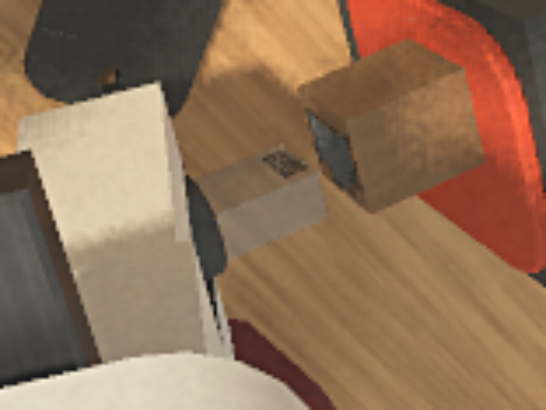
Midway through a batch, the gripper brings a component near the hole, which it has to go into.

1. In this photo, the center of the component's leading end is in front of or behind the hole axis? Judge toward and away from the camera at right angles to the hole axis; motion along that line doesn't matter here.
In front

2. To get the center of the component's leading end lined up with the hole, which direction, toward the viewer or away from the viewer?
Away

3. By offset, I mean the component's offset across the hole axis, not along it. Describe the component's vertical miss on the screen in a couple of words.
Too far down

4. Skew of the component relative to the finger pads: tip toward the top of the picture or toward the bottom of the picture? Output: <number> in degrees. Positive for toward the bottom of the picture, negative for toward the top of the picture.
0

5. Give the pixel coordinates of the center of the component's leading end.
[304, 178]

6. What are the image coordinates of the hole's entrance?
[333, 149]

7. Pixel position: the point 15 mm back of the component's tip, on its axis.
[203, 220]

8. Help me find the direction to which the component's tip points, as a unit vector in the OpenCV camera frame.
[0.92, -0.36, 0.17]

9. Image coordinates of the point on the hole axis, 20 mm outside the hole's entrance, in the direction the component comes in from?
[202, 208]

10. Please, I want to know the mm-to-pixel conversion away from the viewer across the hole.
2.1

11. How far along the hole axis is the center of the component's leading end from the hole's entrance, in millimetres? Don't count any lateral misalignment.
6.5 mm

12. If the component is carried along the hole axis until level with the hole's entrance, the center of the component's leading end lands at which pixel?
[347, 159]
